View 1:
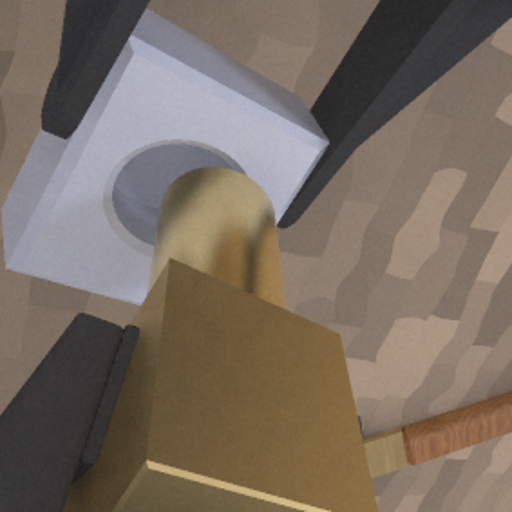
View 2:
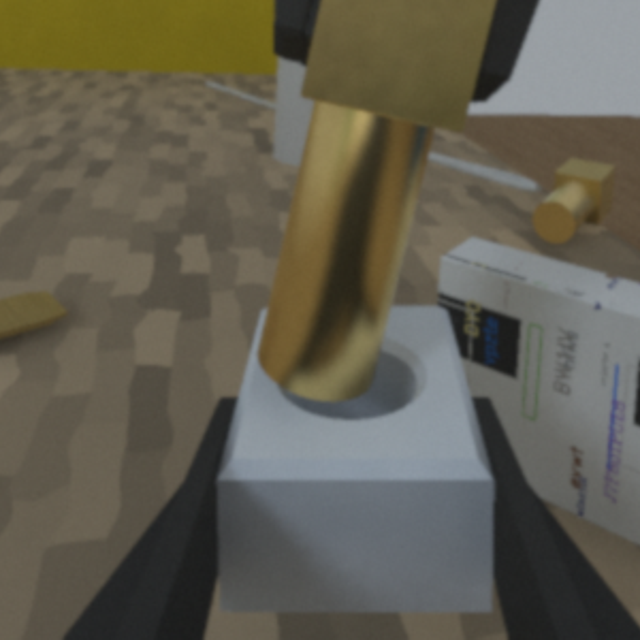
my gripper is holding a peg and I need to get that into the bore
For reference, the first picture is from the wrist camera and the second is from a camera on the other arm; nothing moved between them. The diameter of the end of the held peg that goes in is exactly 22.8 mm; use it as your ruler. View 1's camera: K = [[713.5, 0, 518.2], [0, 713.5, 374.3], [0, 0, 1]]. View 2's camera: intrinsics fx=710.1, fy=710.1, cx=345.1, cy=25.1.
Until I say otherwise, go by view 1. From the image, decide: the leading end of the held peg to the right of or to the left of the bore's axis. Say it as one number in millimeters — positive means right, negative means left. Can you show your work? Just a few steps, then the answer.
Tip at (219,218), bore at (182,204)
Gap along the axis ≈ 2.8 mm
Pushed straight in, it lands at (216,211)
Its miss has a component of 29.7 px right
Scale that way ≈ 4.97 px/mm
Offset = 29.7 / 4.97 = 6.0 mm
=> 6.0
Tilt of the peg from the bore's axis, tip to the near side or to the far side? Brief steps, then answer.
Tip at (219,218)
50 mm back along its center line: (217,353)
If it were straight, that would be at (281,374)
The difference has a component of 34.4 px to the near side
At about 4.3 px/mm, that's 34.4 / 4.3 = 8.0 mm
Its back end leans asin(8.0 / 50) = 9° that way, so its tip points to the far side
=> Far side
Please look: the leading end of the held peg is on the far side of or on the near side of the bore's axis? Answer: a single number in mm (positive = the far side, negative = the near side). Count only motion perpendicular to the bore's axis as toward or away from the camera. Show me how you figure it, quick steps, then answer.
View 1: tip at (219,218), bore at (182,204)
View 2: tip at (315,362), bore at (351,372)
Let g be the gap along the axis, d the offset away from view 1's camera, and s the offset to the right in view 1
s ≈ 6.0 mm
In view 1 it looks 4.3 mm out along the axis: 0.53 g + 0.85 d - 0.03 s = 4.3
In view 2 it looks 1.6 mm out along the axis: 0.86 g + 0.38 d - 0.35 s = 1.6
Solving: g = 2.7 mm, d = 3.6 mm
=> 3.6
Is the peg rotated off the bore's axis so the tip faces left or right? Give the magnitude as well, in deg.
Right, 9°
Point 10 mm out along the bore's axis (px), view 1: (191,230)
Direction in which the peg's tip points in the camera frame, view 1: [-0.30, -0.60, 0.74]
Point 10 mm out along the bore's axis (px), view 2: (351,322)
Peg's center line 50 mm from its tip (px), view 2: (375,112)
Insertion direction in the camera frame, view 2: [0.01, 1.00, 0.08]
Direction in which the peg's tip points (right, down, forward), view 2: [-0.22, 0.97, 0.09]
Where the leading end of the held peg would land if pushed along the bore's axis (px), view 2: (315,376)
